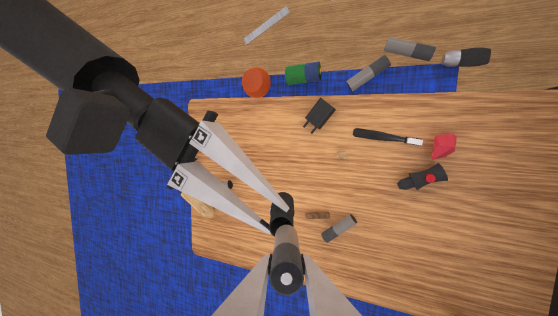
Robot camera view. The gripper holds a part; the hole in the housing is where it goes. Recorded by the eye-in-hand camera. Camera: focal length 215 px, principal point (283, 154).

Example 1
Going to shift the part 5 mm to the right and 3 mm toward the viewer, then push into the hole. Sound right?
No. That move goes the wrong way. Tilt the part's tail end 12 deg away from the viewer, pivoting on its leading end. Shift the part 5 mm to the left and 3 mm toward the viewer. Then slide it straight in.
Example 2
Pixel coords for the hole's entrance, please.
(281, 227)
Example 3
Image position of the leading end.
(286, 235)
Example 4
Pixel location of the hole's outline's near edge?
(281, 217)
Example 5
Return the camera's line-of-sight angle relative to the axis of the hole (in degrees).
30 deg
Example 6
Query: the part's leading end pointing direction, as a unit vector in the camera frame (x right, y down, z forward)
[0.01, 0.01, 1.00]
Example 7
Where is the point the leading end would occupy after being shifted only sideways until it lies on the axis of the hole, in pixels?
(280, 232)
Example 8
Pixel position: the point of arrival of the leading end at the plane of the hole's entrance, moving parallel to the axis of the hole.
(286, 230)
